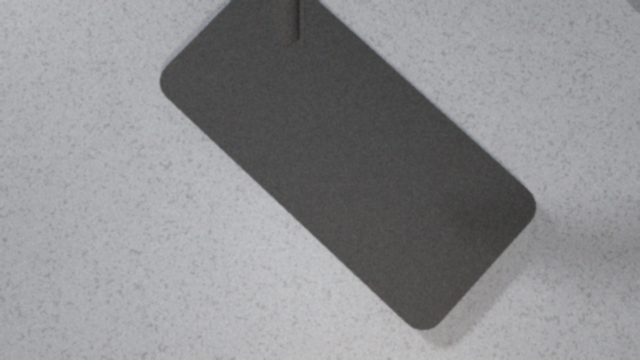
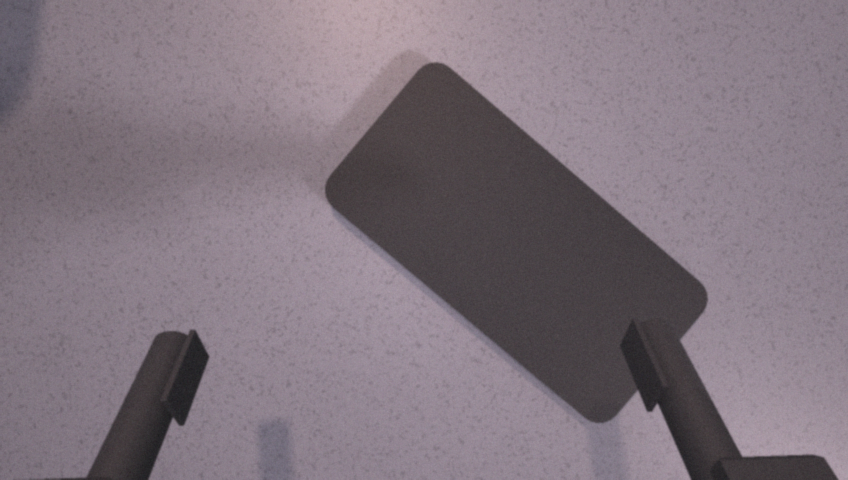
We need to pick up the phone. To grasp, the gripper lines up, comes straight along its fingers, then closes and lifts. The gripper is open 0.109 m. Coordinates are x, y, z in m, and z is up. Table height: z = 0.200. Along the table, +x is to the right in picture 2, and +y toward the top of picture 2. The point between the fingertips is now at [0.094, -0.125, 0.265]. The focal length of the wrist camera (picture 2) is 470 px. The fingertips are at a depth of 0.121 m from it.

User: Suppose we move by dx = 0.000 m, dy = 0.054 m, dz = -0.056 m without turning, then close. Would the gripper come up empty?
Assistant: Yes.

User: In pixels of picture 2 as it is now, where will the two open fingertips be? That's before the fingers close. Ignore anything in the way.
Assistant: [269, 161] and [560, 156]

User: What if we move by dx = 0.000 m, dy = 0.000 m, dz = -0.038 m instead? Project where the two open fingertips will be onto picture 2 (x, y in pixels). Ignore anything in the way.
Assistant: [253, 315] and [574, 307]

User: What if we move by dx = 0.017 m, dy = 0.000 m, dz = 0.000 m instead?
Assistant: [271, 342] and [690, 331]
